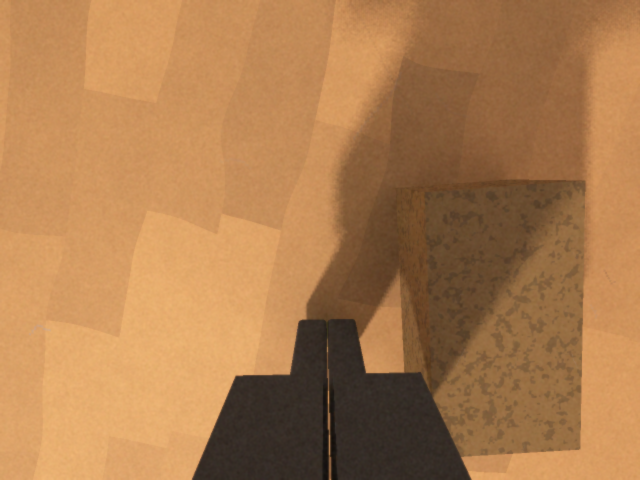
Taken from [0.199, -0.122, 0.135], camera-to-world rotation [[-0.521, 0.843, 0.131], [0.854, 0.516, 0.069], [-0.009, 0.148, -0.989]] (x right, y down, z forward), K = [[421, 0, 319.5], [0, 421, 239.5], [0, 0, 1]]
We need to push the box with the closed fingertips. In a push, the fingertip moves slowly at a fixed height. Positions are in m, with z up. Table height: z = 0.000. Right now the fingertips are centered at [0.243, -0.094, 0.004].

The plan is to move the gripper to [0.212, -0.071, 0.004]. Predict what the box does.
It slides along with almost no turn.

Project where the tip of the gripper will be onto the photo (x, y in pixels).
[438, 295]

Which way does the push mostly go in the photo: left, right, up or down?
right

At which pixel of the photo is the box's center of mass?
[476, 302]

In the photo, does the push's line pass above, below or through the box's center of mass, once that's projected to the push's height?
Through it
